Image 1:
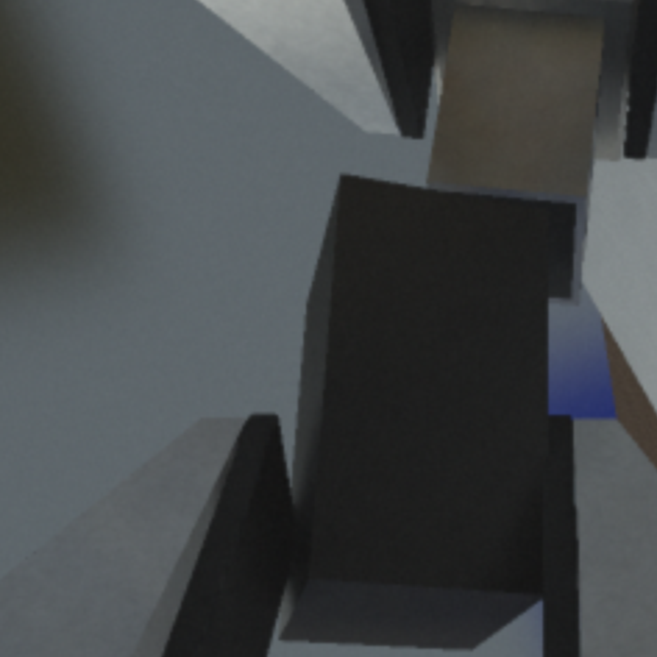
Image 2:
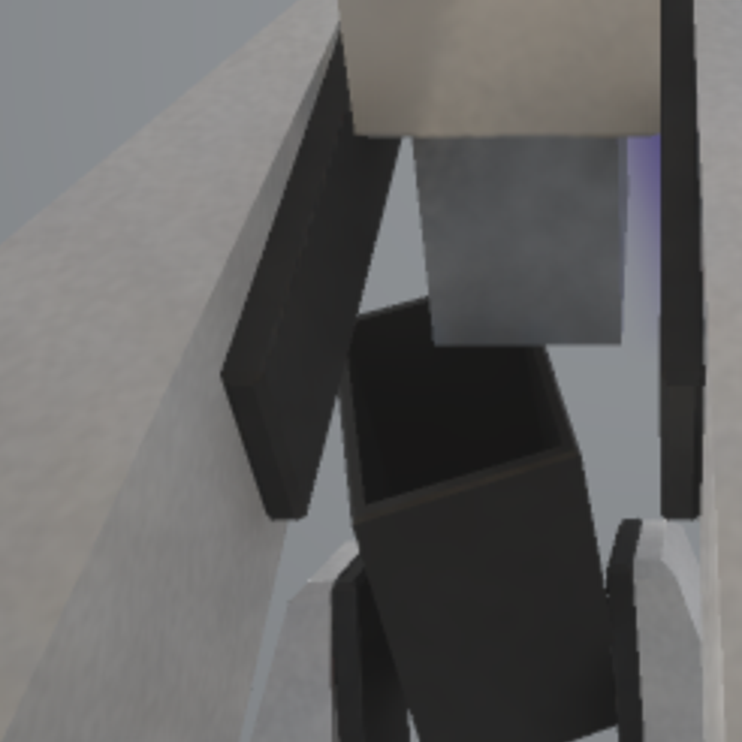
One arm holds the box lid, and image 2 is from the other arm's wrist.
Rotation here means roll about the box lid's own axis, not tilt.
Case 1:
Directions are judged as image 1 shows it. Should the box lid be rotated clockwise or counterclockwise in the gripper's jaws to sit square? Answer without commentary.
Counterclockwise
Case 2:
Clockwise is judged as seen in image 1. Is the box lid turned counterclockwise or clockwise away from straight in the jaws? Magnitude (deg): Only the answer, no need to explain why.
Clockwise, 17°
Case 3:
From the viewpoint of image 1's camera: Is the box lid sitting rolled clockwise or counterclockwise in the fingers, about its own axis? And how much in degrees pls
Clockwise, 17°
